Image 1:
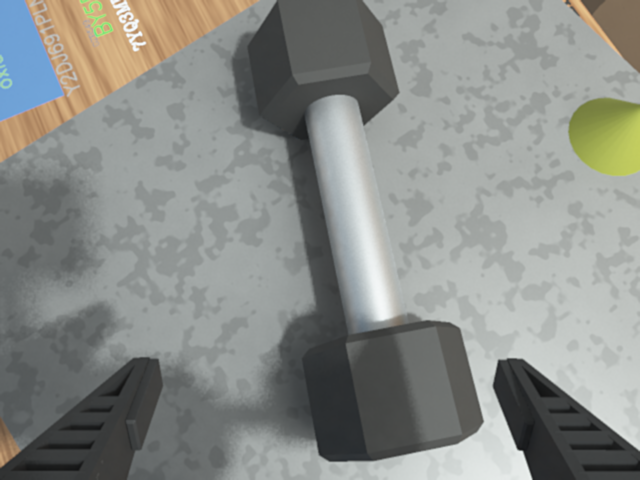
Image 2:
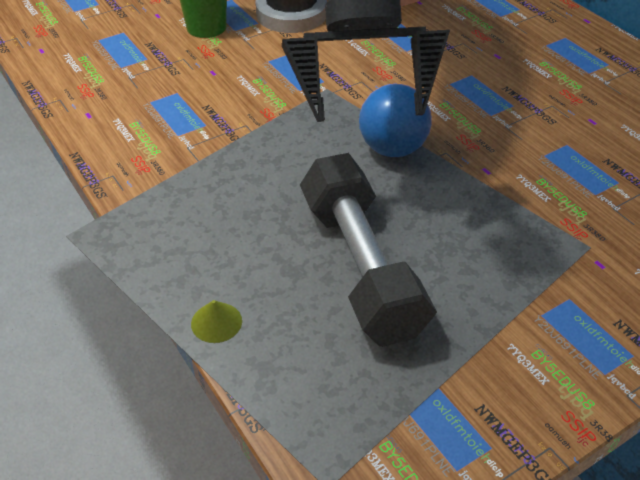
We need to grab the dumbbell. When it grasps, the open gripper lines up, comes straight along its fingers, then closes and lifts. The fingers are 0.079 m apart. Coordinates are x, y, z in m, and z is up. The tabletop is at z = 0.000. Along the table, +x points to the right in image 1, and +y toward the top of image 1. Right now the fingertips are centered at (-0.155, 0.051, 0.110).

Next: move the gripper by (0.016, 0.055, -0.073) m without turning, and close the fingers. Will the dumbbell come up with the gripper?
No.
